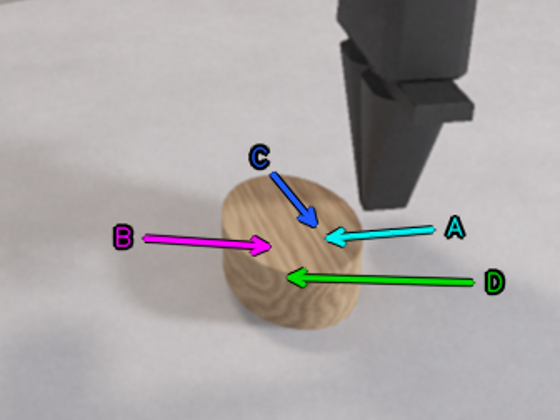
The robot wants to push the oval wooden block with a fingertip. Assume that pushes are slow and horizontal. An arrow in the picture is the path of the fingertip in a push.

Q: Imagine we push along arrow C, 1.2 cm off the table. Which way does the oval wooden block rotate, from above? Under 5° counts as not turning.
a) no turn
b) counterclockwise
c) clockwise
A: c
